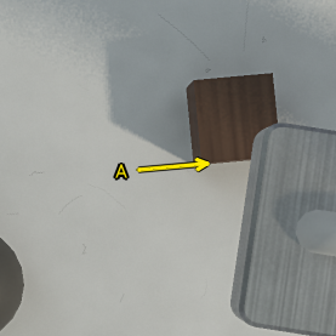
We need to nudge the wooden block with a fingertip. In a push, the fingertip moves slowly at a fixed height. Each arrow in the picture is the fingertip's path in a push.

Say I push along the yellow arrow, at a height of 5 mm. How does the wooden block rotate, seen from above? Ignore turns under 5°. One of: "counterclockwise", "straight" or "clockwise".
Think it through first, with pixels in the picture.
The push goes from (139, 169) to (206, 163).
In the picture, it goes mostly right.
The center of mass is at (231, 120). Projected to the push's height, it's at (227, 122).
The push's line passes below the center of mass.
Pushing right, below the center of mass, turns it counterclockwise.
Answer: counterclockwise
